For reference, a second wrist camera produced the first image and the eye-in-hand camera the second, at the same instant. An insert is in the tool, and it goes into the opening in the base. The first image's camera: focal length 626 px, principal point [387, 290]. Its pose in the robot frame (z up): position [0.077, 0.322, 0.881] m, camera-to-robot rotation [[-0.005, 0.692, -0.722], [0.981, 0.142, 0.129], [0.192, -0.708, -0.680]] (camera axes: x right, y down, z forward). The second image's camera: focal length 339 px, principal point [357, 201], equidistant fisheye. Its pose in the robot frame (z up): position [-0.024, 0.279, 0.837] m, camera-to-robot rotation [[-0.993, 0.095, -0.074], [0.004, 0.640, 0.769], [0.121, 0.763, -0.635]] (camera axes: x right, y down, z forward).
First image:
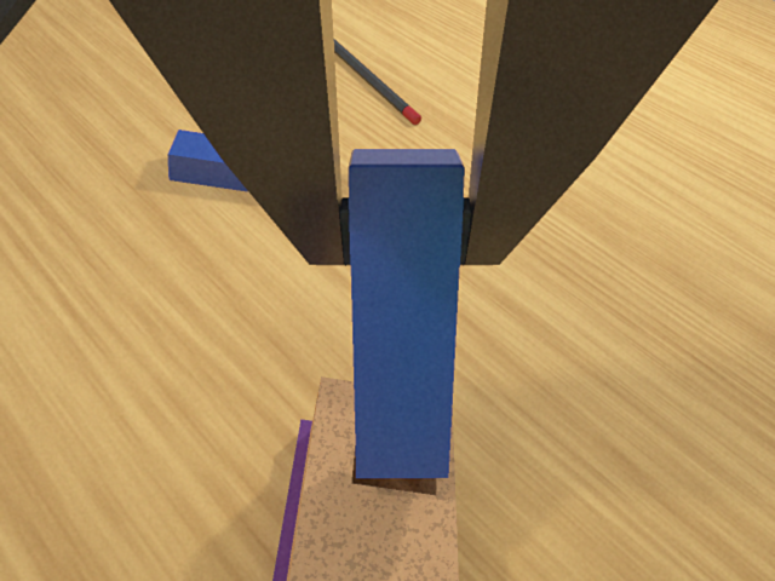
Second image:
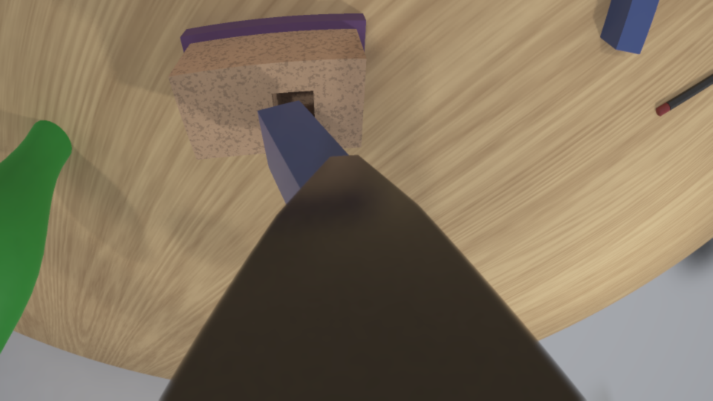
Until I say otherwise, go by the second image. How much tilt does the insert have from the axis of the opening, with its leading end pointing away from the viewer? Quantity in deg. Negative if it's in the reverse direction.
14

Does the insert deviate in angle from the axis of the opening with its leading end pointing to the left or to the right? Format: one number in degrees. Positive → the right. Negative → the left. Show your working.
Leading end at [282, 134]
20 mm back along its center line: [299, 160]
If it were straight, that would be at [280, 174]
The difference has a component of 18.5 px to the right
At about 3.25 px/mm, that's 18.5 / 3.25 = 5.7 mm
Its back end leans asin(5.7 / 20) = 17° that way, so its leading end points to the left
So: -17
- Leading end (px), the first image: [401, 459]
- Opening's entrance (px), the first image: [395, 464]
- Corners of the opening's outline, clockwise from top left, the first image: [356, 434], [436, 446], [436, 495], [351, 483]
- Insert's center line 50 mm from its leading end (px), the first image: [404, 281]
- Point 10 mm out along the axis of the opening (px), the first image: [403, 444]
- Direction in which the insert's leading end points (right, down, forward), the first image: [0.00, 0.91, 0.42]
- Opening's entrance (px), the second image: [294, 117]
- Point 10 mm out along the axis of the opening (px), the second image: [294, 134]
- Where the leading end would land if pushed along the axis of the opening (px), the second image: [283, 118]
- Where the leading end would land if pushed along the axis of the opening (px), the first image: [394, 478]

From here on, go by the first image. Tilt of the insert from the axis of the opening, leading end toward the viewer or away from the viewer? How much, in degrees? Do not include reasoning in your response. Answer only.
Toward, 15 degrees

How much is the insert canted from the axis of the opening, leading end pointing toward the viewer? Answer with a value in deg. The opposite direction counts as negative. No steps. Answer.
15
